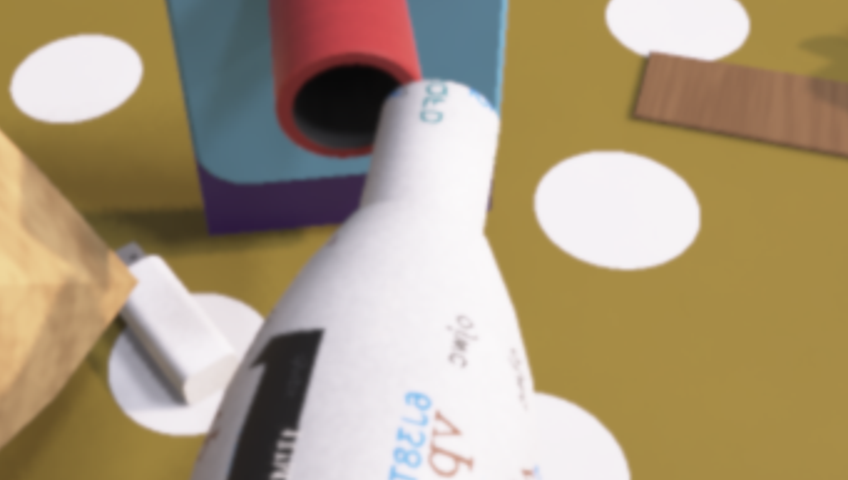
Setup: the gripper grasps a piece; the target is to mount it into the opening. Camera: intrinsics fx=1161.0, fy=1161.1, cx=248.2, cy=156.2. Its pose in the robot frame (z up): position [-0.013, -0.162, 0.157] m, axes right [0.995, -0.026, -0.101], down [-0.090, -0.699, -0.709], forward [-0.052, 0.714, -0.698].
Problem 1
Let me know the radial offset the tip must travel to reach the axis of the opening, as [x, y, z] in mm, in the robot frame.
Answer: [-10.3, 0.0, 0.4]
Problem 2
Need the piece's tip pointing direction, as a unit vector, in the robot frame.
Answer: [0.29, 0.95, 0.14]
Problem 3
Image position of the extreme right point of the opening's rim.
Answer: [408, 97]
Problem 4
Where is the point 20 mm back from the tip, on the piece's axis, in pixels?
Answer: [412, 262]
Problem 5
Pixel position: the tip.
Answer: [440, 117]
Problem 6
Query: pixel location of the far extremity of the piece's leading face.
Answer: [446, 150]
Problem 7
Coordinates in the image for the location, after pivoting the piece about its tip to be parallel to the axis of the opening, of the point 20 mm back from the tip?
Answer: [468, 247]
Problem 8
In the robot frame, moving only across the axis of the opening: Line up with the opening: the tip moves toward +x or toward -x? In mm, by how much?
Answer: -x, 10.3 mm
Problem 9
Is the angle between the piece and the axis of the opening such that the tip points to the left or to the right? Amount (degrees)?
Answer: right, 17°
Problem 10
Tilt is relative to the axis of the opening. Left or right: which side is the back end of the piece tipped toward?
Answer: Left
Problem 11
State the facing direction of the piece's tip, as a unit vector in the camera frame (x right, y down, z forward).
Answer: [0.24, -0.79, 0.57]
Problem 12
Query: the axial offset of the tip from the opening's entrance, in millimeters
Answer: 2.6 mm
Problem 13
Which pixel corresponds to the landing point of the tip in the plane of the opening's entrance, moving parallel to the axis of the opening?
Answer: [437, 102]
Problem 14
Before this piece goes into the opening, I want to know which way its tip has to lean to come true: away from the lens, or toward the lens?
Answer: Away from the lens
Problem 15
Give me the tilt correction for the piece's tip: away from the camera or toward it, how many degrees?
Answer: Away from the camera, 6°
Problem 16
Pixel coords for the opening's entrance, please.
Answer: [349, 107]
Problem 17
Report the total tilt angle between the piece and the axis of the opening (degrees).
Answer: 18°
